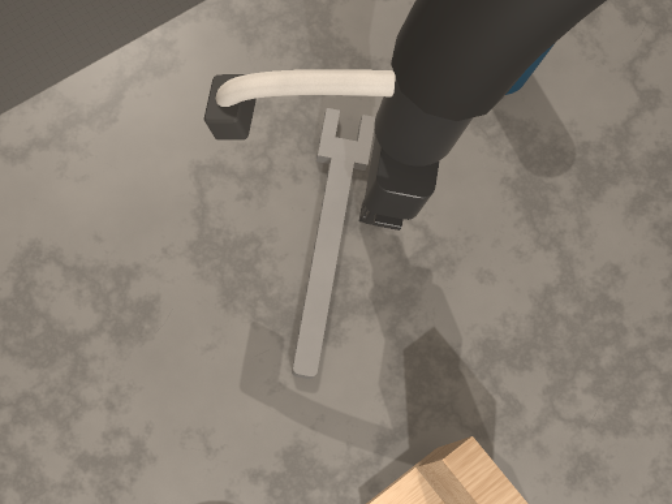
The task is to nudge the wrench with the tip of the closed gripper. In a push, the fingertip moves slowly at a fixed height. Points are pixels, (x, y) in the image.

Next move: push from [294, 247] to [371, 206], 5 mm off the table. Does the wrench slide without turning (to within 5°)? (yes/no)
yes

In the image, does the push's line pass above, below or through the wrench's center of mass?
Through it

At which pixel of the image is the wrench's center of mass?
[329, 229]

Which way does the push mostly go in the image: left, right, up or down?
right
